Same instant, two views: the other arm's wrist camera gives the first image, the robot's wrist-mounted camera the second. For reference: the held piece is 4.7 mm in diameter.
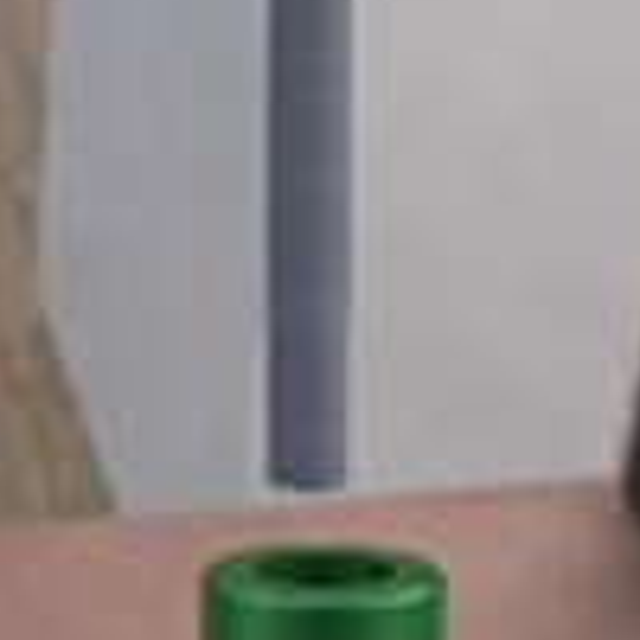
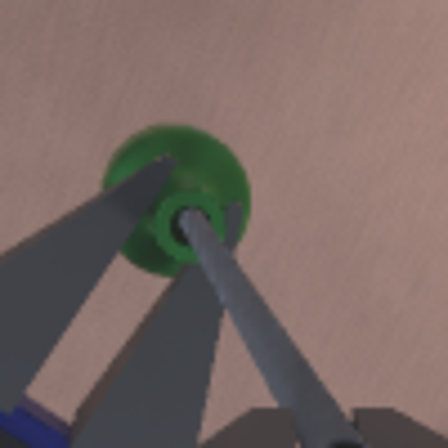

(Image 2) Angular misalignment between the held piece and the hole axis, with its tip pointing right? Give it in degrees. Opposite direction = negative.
0
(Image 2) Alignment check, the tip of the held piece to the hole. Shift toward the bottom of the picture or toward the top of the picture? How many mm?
Down, 1.5 mm
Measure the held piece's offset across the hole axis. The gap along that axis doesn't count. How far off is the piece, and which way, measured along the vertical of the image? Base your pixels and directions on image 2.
1.5 mm toward the top
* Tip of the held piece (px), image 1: [307, 483]
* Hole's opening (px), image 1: [323, 569]
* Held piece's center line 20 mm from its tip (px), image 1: [309, 125]
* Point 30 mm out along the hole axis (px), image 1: [326, 27]
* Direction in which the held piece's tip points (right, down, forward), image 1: [0.00, 1.00, 0.10]
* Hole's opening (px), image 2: [190, 226]
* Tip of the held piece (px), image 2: [192, 220]
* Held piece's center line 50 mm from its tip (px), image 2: [215, 257]
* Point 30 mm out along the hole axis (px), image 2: [202, 246]
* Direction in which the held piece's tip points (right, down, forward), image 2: [-0.12, 0.03, 0.99]
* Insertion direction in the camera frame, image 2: [-0.12, 0.03, 0.99]
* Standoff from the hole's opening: 4.6 mm
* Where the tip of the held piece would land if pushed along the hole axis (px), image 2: [190, 218]
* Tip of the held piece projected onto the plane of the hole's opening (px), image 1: [306, 563]
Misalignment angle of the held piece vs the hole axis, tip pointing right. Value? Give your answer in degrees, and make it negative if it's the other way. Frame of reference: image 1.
0
